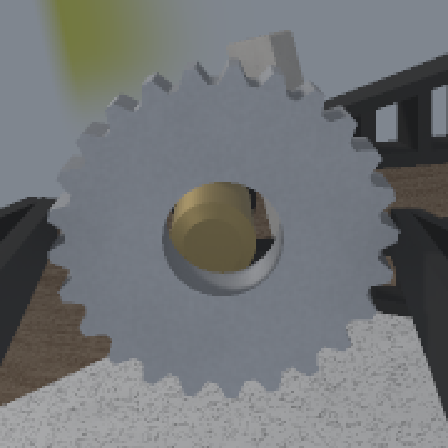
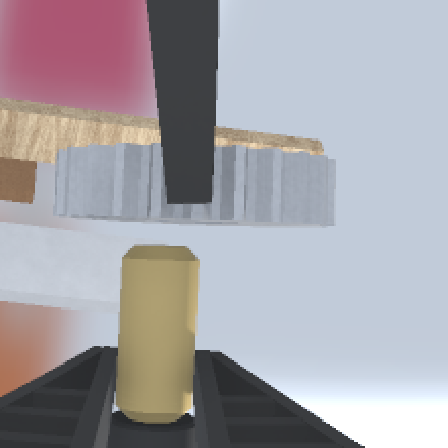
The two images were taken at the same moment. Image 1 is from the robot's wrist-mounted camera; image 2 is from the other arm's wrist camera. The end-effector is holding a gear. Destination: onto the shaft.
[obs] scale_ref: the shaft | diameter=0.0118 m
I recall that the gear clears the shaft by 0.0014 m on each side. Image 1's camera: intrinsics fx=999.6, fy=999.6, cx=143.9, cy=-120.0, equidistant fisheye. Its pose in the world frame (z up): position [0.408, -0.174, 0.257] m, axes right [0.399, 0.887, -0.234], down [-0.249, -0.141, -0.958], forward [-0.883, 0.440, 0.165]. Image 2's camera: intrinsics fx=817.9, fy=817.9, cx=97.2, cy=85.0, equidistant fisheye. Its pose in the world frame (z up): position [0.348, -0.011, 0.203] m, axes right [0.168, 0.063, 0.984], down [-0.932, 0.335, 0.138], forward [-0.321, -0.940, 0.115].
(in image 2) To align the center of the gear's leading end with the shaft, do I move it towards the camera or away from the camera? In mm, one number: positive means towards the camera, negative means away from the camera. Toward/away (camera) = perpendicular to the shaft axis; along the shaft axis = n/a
-1.4

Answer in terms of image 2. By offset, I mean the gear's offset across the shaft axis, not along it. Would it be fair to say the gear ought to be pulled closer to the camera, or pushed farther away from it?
pushed
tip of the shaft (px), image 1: x=212, y=247
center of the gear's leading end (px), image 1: x=223, y=220
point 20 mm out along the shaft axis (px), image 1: x=211, y=295
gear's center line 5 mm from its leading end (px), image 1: x=223, y=230
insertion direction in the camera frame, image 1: [0.07, 0.08, 0.99]
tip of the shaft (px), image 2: x=161, y=246
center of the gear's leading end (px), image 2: x=193, y=222
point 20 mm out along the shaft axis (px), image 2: x=166, y=116
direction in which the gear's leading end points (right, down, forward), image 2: [-0.05, 0.98, -0.18]
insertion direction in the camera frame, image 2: [-0.04, 0.98, -0.17]
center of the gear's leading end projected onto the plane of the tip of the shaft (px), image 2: x=192, y=247
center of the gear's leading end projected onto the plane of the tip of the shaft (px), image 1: x=223, y=213

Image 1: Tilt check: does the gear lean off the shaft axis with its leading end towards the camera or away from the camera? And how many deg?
0 deg

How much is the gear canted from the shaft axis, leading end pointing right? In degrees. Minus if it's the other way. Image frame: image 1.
1
